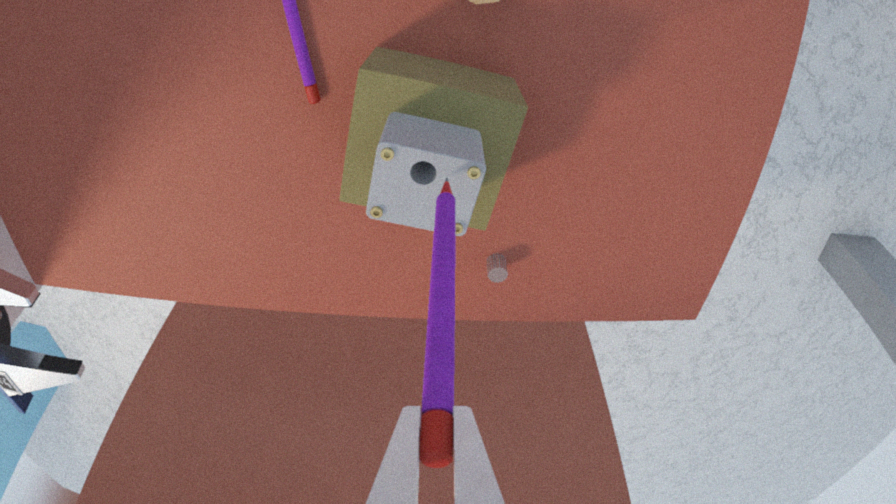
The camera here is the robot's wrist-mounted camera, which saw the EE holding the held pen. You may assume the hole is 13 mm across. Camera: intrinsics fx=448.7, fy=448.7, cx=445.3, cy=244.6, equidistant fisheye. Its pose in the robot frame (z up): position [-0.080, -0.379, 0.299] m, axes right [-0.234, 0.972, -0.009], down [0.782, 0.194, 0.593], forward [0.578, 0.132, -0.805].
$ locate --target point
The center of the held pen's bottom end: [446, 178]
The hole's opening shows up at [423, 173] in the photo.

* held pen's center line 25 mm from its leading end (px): [445, 206]
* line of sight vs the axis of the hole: 27 deg
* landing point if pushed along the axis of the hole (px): [446, 176]
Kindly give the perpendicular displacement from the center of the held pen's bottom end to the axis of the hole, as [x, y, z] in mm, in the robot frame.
[1.0, -11.5, 0.0]
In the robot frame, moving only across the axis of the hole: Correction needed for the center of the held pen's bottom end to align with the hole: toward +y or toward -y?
-y
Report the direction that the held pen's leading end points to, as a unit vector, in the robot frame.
[-0.02, 0.01, -1.00]
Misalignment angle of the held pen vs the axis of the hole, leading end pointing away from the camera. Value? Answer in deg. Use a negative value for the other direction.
-1
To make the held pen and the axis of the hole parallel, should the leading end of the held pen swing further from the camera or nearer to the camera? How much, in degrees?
further, 1 deg
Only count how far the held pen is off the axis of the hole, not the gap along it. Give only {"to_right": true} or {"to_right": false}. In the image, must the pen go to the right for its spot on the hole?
{"to_right": false}
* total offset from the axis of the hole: 12 mm
